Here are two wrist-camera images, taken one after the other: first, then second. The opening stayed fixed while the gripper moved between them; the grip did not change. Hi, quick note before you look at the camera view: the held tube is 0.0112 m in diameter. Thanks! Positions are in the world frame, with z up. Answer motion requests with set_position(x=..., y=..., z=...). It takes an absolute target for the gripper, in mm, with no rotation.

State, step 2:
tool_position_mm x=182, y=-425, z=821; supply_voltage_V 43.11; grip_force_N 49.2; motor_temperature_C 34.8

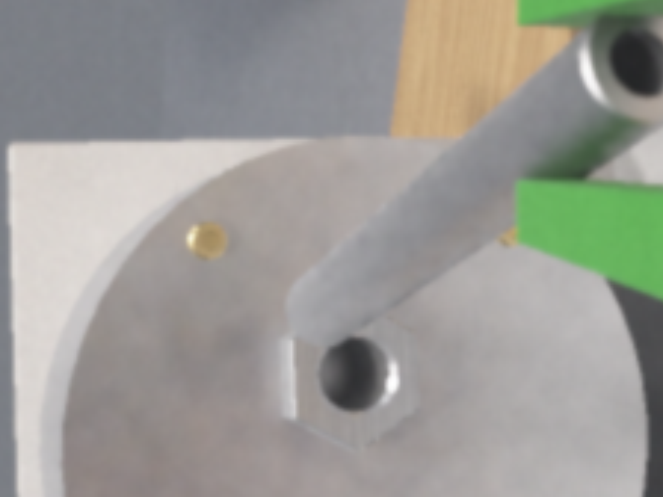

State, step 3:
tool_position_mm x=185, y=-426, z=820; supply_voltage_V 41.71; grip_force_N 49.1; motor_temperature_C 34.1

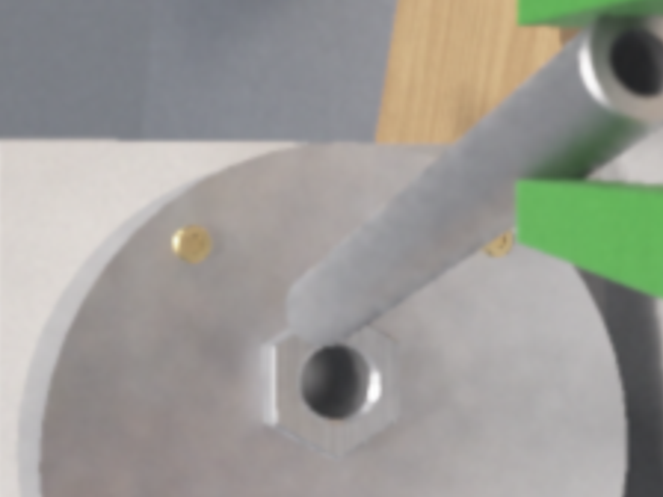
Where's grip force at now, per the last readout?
49.1 N
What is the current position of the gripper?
x=185, y=-426, z=820
